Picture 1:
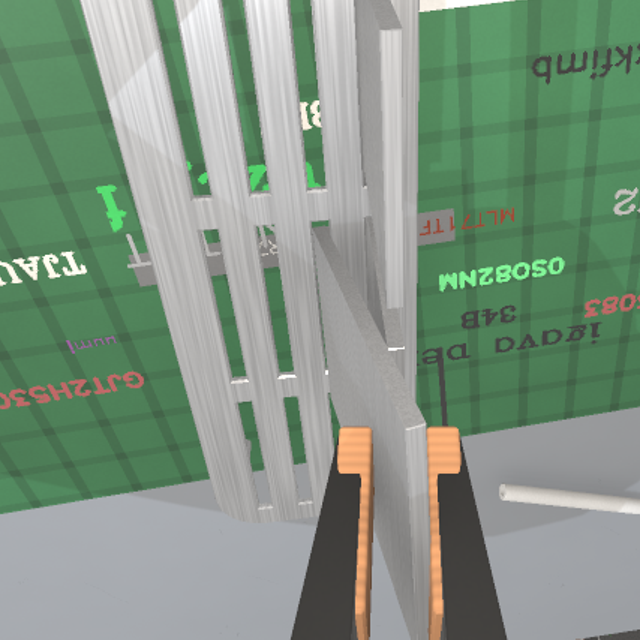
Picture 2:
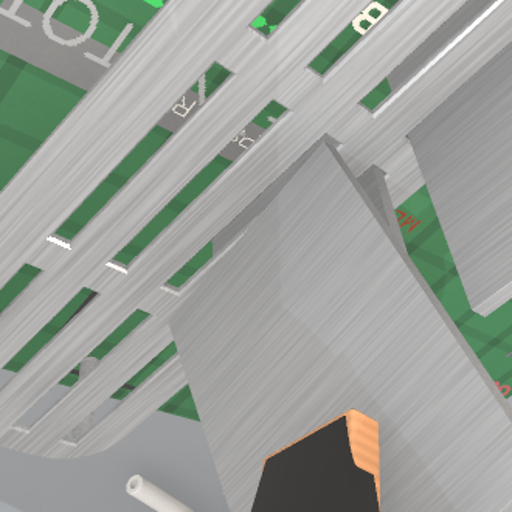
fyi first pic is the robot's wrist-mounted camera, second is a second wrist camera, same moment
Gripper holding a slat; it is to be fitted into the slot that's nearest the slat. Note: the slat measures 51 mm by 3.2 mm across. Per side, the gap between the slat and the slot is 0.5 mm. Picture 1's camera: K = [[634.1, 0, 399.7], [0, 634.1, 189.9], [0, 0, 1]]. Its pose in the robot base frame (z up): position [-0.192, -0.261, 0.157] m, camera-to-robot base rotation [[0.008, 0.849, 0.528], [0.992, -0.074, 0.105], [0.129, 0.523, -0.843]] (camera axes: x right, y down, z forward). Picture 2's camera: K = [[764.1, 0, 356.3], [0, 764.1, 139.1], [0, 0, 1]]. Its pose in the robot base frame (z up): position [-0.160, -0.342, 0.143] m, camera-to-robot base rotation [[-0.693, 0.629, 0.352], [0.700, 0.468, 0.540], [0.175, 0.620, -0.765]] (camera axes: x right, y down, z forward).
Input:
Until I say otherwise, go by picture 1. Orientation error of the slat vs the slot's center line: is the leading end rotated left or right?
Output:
left

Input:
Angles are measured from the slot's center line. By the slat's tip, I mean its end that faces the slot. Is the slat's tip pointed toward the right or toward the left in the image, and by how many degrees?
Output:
Toward the left, 10°

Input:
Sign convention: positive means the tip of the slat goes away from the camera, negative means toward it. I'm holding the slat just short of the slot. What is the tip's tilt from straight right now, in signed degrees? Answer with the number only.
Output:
10

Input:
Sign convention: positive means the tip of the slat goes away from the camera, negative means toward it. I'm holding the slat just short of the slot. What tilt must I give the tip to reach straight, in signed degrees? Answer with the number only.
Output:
-10

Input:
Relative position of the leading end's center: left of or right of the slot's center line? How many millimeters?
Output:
0.1 mm left

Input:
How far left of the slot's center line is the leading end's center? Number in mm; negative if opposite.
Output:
0.1
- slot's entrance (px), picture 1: (327, 303)
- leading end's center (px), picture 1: (327, 315)
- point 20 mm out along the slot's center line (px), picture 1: (330, 359)
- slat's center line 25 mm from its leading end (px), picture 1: (350, 373)
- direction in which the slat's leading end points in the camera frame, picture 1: [-0.31, -0.35, 0.89]
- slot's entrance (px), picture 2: (247, 220)
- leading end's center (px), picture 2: (248, 236)
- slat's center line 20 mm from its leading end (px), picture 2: (283, 309)
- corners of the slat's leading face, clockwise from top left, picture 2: (323, 140), (334, 146), (180, 324), (167, 321)
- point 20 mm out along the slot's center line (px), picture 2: (254, 295)
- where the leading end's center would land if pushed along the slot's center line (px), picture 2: (247, 220)
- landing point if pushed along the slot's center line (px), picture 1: (327, 303)

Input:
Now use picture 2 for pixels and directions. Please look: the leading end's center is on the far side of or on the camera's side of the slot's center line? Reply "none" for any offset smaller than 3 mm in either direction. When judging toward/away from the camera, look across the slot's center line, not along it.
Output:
none
